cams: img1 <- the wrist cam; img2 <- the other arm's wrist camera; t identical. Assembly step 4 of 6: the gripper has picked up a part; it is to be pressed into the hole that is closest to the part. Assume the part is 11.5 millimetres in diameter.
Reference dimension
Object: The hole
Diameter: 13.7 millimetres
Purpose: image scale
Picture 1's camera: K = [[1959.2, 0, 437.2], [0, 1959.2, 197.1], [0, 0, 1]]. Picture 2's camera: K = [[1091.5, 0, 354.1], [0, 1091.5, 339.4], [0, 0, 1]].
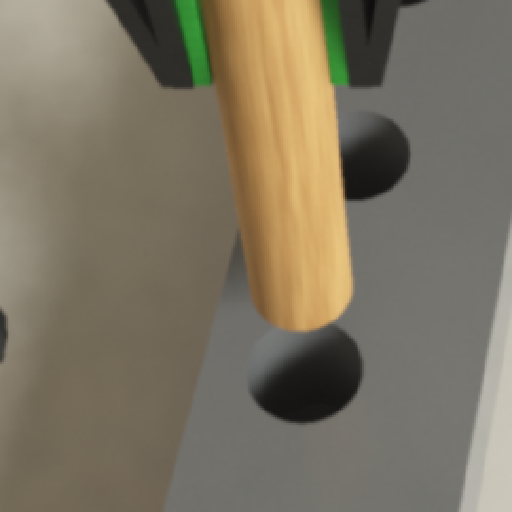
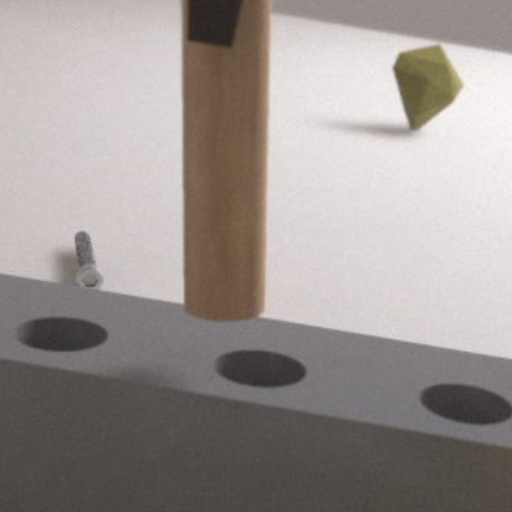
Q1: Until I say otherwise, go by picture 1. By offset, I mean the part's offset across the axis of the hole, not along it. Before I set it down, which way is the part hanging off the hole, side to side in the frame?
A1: Right
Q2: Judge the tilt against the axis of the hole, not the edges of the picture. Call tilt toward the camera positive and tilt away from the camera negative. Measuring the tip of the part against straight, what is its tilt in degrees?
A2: +4°
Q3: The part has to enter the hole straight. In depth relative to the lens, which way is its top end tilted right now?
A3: Away from the lens
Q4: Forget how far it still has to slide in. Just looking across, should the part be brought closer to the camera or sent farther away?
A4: closer
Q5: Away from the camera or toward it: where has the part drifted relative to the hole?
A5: Away from it
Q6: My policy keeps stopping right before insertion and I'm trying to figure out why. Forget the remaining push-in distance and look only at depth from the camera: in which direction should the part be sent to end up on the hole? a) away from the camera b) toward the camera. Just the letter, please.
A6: b
